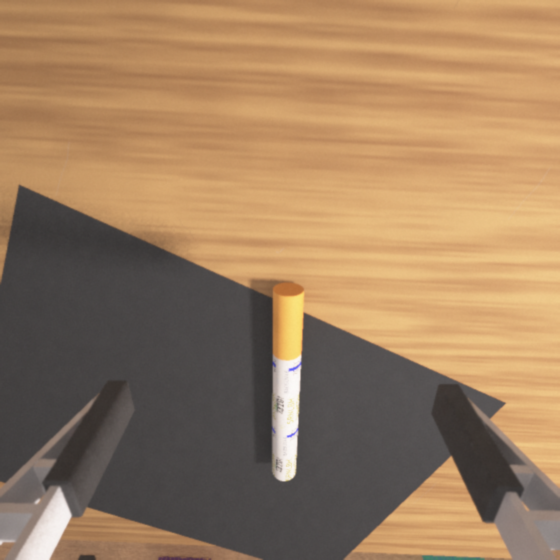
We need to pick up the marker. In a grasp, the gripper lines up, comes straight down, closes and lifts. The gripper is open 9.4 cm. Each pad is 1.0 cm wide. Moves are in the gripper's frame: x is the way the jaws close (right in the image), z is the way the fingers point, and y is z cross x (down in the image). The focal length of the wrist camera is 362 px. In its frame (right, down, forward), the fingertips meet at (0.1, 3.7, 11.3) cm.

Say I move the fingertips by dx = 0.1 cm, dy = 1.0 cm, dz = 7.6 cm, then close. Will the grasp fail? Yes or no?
Yes

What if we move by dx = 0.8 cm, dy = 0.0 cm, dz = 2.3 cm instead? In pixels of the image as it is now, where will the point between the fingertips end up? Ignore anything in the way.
(304, 352)

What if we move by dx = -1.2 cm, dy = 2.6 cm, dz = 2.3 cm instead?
(251, 403)

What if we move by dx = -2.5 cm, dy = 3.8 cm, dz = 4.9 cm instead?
(230, 383)

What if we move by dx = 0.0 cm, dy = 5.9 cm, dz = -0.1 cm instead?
(281, 516)

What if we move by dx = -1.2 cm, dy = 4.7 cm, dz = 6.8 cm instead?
(260, 371)

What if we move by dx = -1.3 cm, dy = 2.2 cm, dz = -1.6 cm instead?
(236, 491)

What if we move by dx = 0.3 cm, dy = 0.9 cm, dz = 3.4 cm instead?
(288, 354)
